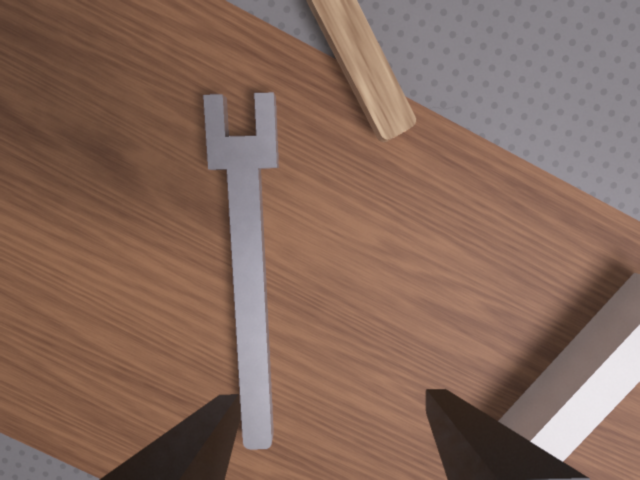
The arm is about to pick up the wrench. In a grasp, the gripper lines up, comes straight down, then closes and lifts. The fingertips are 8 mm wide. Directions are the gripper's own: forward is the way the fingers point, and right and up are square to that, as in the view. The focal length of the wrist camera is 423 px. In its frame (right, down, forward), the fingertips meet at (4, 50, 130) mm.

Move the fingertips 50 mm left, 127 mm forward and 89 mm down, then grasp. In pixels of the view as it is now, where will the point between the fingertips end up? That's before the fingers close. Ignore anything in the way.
(254, 433)

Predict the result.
It swings in the fingers, since they grip too far from its center of mass.
